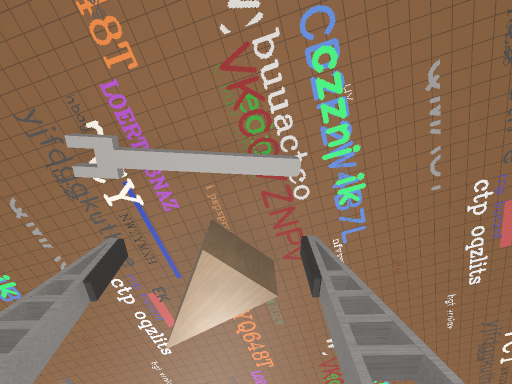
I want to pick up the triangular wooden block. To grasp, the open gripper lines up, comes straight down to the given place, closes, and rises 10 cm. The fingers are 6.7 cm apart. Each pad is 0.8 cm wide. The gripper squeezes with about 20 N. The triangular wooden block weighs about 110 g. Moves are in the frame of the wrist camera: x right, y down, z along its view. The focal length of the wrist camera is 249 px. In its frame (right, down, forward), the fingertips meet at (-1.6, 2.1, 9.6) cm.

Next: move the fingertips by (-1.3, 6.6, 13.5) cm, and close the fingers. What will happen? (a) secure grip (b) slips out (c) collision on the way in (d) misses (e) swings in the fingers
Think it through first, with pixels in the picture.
Open fingertips: (188, 286) and (260, 285)
Their height above the table: 2.0 cm
Way in: a finger hits the triangular wooden block at (179, 310).
Answer: c
